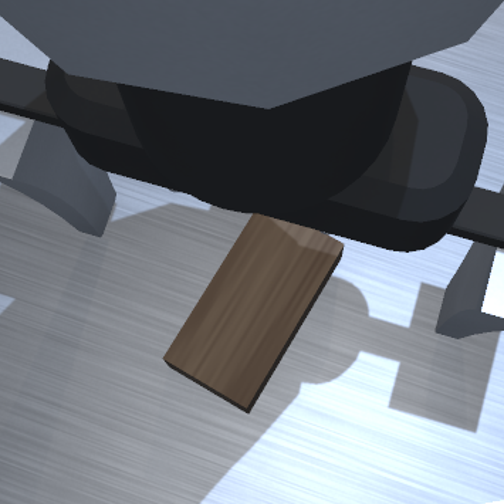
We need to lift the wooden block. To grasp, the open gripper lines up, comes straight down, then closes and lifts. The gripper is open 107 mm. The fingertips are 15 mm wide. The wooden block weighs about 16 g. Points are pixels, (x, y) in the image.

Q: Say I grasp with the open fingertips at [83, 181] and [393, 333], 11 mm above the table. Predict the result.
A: It's held firmly, and lifts cleanly.
